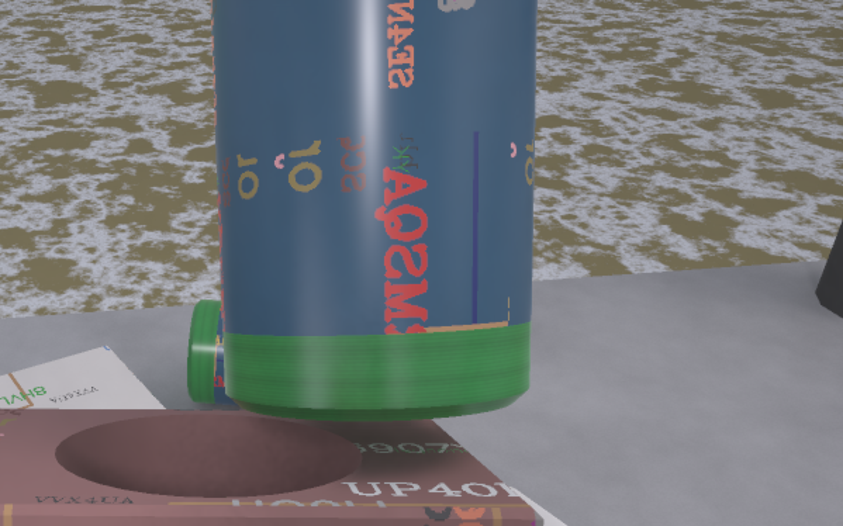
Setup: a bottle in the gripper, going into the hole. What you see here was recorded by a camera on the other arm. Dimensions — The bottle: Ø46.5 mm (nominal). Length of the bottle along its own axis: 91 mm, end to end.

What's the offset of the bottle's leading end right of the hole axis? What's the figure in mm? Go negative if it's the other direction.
+26
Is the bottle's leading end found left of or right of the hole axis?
right
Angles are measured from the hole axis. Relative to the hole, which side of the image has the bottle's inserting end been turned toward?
Right
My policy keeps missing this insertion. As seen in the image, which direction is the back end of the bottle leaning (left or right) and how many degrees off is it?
Left, 3 degrees
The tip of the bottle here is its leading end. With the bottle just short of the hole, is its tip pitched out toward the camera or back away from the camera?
Out toward the camera
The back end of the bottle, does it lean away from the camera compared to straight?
Yes
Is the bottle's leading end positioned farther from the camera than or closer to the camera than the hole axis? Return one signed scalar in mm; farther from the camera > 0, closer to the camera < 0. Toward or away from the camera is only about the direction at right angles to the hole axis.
+5
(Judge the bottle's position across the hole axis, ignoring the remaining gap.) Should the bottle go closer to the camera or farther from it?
Closer
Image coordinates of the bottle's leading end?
[371, 399]
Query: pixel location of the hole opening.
[207, 449]
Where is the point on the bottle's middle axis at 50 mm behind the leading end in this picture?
[368, 69]
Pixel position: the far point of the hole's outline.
[220, 414]
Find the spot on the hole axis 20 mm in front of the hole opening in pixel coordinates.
[209, 324]
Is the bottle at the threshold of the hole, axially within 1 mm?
no
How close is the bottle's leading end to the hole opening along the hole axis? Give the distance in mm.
8 mm
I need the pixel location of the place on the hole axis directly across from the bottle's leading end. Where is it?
[208, 400]
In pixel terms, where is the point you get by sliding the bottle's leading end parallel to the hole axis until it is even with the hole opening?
[369, 447]
